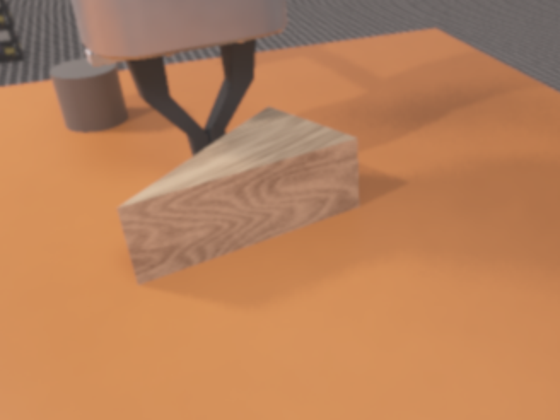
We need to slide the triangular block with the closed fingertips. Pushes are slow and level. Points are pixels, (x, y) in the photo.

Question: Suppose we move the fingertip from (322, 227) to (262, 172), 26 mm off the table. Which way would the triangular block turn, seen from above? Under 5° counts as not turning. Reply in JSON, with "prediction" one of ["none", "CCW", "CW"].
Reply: {"prediction": "none"}
